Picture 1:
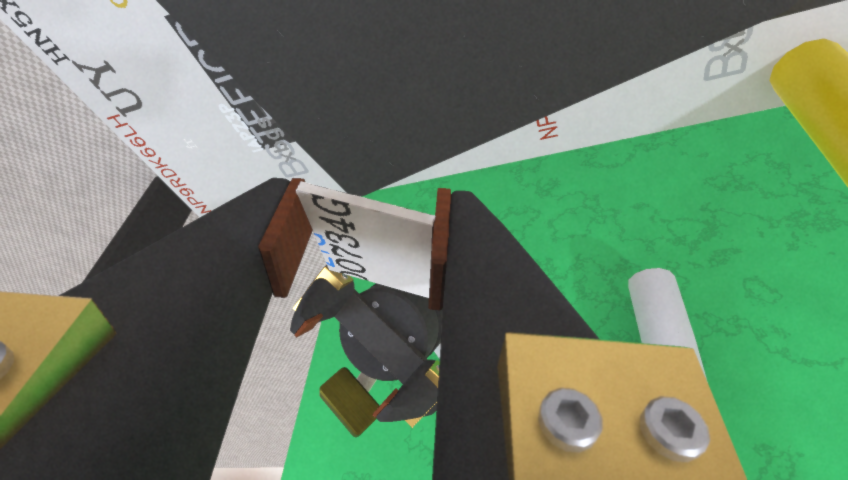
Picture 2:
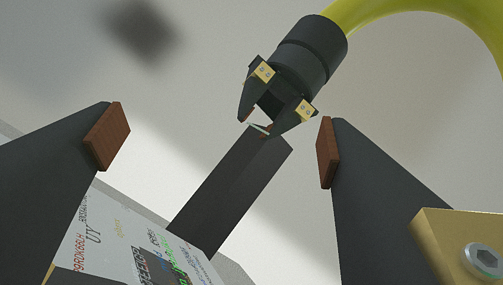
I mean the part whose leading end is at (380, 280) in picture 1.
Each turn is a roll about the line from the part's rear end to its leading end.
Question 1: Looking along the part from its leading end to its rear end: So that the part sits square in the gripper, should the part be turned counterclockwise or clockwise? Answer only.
clockwise
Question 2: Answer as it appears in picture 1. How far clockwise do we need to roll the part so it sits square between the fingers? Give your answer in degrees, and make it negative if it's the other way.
-12
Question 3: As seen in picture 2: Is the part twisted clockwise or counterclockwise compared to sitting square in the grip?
counterclockwise
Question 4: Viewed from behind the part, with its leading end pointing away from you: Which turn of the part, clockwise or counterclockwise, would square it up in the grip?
counterclockwise
